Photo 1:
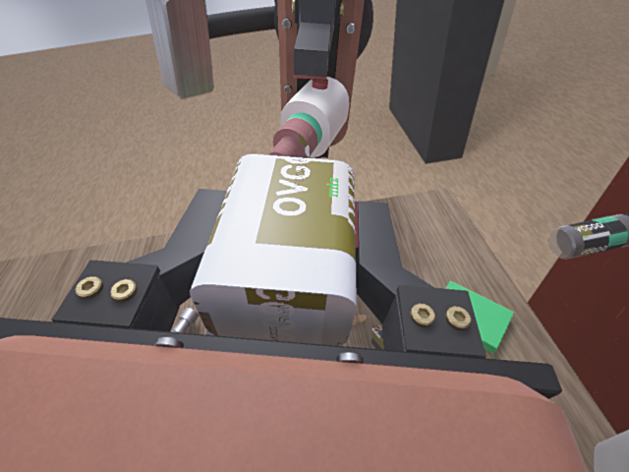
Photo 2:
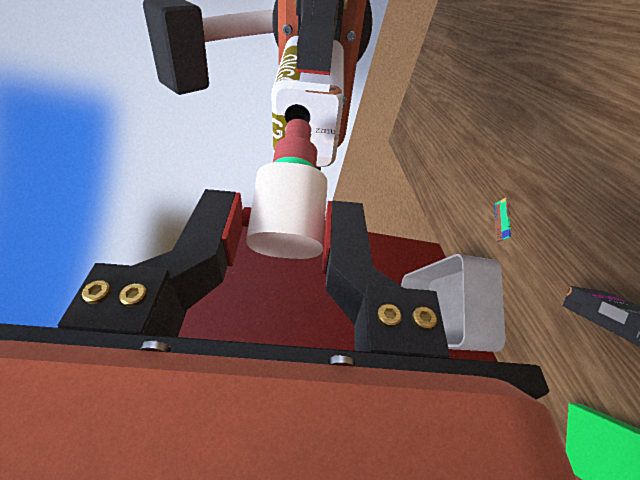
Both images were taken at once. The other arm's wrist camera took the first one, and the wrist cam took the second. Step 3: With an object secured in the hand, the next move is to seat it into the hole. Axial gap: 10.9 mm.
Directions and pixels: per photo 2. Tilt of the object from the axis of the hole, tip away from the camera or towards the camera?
towards

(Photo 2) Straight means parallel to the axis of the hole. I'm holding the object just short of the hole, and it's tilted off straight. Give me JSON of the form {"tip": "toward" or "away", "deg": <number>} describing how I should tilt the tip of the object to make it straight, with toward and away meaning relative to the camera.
{"tip": "away", "deg": 18}

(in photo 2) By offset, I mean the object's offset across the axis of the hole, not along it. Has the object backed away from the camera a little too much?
No

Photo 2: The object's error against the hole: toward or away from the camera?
Toward

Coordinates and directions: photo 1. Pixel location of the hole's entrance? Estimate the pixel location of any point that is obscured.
(278, 178)

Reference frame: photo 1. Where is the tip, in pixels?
(278, 163)

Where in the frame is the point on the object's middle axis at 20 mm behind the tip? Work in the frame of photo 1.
(300, 136)

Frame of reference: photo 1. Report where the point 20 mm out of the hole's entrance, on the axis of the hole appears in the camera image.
(286, 145)

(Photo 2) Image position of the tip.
(299, 127)

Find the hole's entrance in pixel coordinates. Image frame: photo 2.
(297, 116)

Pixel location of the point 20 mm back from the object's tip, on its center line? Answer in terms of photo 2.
(293, 171)

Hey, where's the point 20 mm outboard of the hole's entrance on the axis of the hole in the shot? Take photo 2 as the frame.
(292, 144)

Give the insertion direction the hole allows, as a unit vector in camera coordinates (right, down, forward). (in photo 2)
[0.05, -0.75, 0.66]

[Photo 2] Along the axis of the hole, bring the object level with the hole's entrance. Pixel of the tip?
(301, 113)

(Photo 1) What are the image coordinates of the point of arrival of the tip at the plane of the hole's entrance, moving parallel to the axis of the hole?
(274, 181)

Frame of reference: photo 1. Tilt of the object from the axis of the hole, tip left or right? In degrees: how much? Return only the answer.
18° left
